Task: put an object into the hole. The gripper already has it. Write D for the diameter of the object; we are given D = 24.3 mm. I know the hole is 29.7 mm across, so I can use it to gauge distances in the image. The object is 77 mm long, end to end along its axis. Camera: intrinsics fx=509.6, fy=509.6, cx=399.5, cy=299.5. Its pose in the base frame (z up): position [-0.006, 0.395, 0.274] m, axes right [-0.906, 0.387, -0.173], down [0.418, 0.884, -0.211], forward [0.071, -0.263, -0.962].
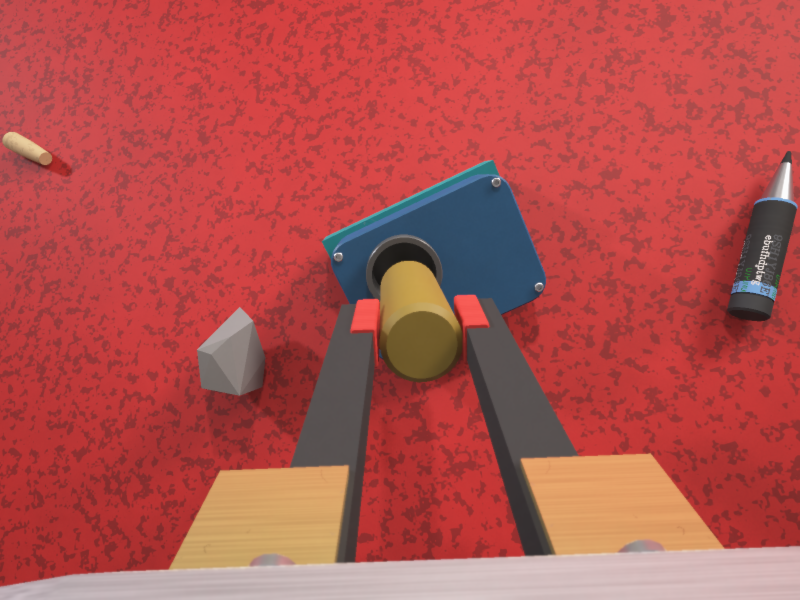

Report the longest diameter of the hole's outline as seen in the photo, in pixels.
65
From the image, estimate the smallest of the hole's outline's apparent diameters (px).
63
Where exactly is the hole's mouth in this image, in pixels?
[404, 274]
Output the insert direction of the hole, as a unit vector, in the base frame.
[0.00, -0.47, -0.88]
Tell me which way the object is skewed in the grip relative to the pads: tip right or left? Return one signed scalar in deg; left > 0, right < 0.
+2
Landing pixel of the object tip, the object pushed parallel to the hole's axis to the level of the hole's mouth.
[407, 281]
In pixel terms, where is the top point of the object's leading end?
[408, 264]
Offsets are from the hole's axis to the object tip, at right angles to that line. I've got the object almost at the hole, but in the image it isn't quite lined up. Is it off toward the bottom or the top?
bottom
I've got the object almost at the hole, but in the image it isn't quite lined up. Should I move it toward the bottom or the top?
top
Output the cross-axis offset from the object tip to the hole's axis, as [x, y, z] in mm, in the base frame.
[-0.1, -2.8, 1.5]
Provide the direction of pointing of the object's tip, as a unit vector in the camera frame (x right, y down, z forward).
[-0.03, -0.24, 0.97]
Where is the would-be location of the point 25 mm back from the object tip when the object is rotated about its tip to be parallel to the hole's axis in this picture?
[411, 301]
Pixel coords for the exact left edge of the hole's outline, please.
[371, 275]
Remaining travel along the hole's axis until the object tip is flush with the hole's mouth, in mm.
Unclear from nearly end-on: roughly 9 to 34 mm. A side view would settle it.
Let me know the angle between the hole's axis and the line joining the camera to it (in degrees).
11
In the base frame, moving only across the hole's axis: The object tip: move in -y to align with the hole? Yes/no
Yes
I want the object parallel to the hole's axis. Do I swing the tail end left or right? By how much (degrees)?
0°
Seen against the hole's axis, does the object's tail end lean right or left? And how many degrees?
0°
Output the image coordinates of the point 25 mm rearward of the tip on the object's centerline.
[411, 301]
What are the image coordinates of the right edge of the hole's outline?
[436, 274]
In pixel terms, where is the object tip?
[408, 287]
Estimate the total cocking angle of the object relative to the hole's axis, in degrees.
0
